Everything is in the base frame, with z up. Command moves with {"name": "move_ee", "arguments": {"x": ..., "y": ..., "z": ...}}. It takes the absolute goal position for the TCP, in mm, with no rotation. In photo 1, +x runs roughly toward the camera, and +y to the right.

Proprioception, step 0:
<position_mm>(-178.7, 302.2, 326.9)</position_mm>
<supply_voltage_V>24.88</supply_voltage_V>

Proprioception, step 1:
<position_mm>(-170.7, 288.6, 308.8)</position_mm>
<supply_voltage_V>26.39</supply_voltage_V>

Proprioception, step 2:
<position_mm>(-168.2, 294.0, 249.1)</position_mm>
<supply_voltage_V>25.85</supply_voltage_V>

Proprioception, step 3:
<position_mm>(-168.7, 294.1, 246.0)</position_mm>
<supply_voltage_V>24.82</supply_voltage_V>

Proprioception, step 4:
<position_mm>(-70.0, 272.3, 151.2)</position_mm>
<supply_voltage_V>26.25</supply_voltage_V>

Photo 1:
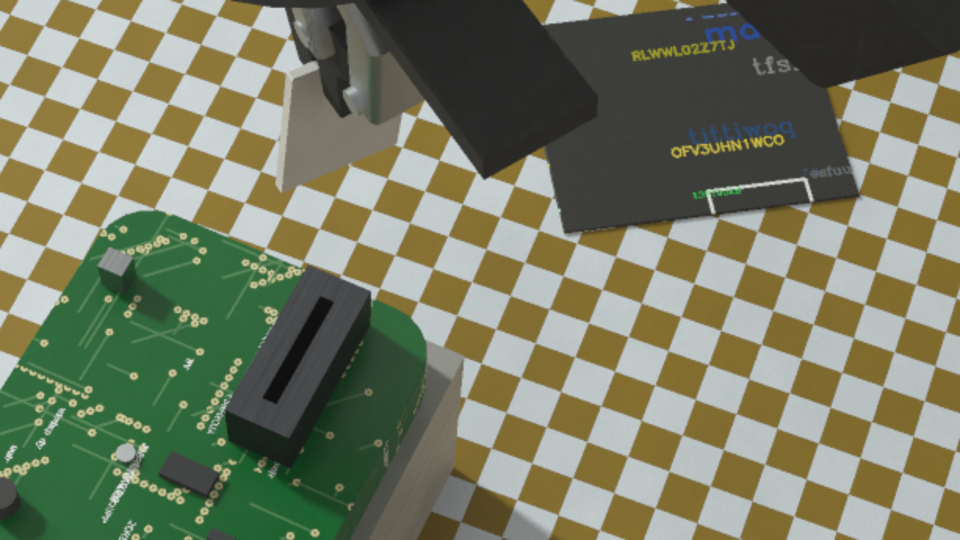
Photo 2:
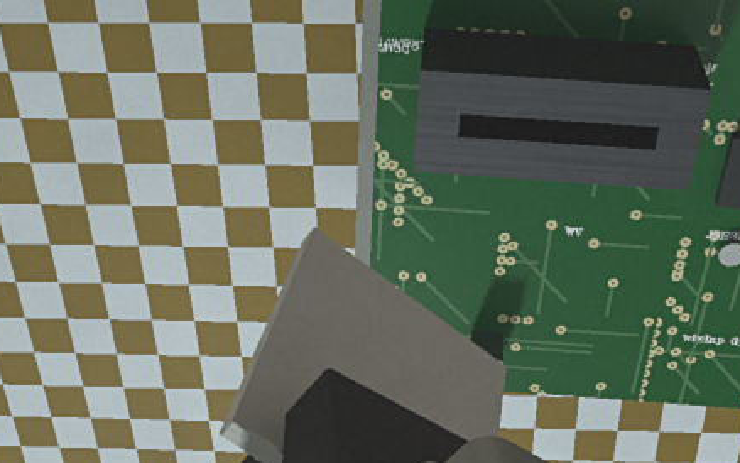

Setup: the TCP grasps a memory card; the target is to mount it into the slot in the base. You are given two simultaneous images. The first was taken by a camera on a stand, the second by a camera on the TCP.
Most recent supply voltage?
26.25 V
